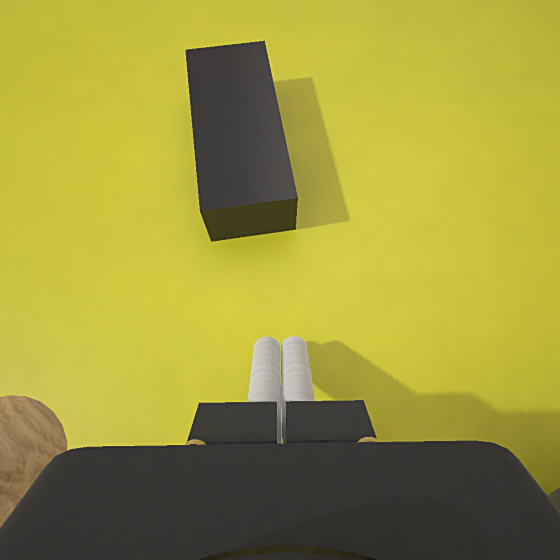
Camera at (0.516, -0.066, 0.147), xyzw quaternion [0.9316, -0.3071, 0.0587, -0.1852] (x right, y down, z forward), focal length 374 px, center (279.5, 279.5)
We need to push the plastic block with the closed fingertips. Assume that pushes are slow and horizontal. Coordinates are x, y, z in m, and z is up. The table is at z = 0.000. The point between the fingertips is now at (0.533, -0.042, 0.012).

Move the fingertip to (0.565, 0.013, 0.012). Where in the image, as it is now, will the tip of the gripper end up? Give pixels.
(263, 200)

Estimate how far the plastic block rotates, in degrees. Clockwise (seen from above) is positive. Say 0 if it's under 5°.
0

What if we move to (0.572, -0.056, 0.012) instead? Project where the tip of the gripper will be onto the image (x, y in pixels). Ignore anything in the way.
(387, 316)

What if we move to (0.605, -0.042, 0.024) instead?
(435, 227)

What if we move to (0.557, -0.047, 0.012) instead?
(340, 320)
